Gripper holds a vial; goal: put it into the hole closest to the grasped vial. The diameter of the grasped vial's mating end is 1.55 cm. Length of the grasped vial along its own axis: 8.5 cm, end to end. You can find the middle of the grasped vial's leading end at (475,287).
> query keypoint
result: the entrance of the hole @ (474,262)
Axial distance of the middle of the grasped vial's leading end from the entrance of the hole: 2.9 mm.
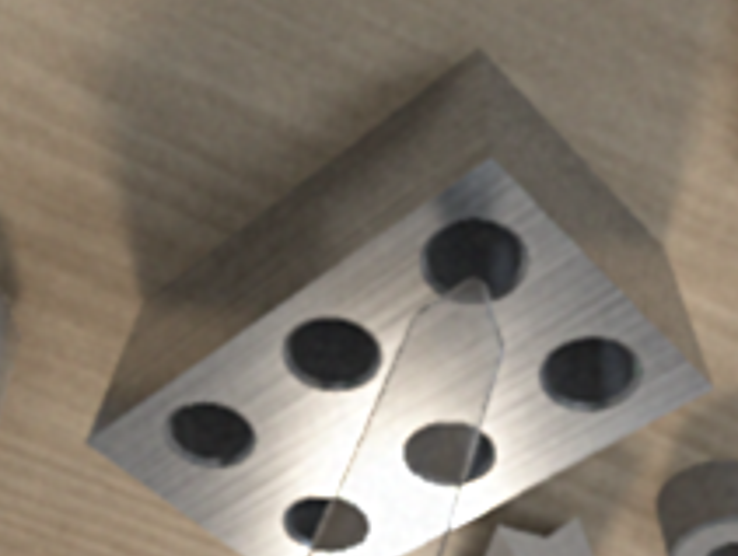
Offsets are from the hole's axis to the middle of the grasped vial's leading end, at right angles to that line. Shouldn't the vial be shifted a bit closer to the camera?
Yes
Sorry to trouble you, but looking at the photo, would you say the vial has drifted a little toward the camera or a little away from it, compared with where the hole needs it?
away
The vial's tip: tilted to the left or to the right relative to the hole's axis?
right
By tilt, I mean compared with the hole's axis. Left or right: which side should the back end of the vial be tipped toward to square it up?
Right
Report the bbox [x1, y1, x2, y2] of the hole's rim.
[425, 222, 522, 299]
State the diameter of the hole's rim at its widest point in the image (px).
97
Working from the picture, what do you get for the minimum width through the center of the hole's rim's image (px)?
77
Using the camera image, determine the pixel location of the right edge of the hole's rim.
(522,260)
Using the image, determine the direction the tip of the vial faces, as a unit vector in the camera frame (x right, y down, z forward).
[0.32, -0.47, 0.82]
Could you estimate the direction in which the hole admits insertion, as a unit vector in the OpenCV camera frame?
[0.06, -0.49, 0.87]
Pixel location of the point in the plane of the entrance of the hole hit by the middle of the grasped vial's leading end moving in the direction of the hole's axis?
(474,277)
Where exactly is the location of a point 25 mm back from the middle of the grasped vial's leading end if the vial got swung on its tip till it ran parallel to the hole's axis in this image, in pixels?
(482,395)
